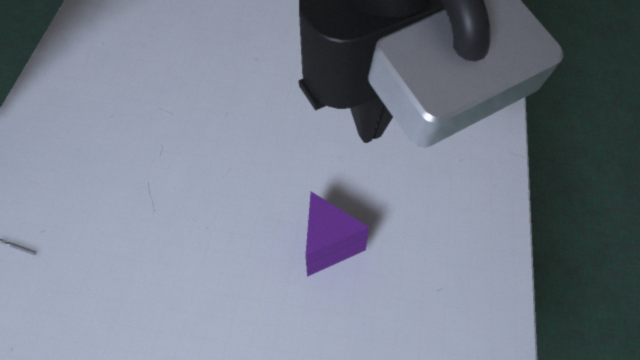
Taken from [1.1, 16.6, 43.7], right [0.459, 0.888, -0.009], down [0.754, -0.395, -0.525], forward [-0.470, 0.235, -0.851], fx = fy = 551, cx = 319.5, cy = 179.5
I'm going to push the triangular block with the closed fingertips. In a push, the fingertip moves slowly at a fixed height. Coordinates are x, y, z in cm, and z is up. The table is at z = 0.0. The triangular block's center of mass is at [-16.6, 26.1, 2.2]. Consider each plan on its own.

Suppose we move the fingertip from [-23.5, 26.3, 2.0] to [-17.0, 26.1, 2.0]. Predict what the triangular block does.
It slides along with almost no turn.

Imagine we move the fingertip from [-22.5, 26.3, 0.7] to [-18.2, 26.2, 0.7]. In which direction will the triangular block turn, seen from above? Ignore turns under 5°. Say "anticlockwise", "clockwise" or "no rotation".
no rotation

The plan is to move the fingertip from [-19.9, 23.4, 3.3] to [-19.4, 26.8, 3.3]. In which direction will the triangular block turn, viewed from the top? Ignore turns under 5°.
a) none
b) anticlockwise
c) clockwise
c

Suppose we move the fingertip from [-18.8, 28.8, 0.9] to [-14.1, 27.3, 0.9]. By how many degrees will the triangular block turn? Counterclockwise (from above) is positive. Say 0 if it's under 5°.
-34

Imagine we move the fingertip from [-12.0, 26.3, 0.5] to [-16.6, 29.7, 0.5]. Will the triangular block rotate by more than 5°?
Yes

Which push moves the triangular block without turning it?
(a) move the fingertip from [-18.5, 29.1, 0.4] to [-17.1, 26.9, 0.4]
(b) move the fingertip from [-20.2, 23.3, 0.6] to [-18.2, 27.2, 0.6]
(a)

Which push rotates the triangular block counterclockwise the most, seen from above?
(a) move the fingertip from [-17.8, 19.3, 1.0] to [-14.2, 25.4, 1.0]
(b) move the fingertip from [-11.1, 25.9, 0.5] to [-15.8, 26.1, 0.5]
(a)
